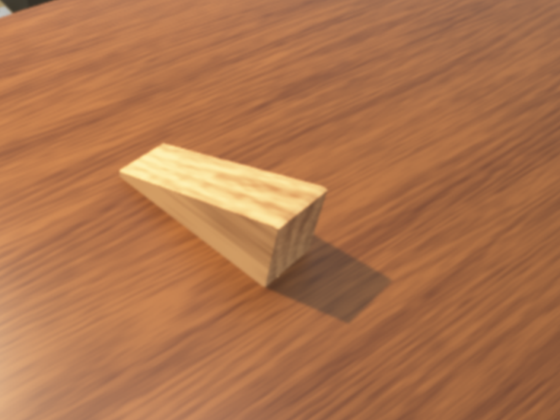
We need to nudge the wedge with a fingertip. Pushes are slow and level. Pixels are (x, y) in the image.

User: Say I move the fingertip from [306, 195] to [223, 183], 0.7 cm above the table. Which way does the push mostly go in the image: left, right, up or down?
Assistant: left

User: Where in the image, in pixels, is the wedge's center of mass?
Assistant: [230, 206]

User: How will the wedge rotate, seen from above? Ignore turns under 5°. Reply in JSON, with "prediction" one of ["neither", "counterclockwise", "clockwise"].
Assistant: {"prediction": "counterclockwise"}
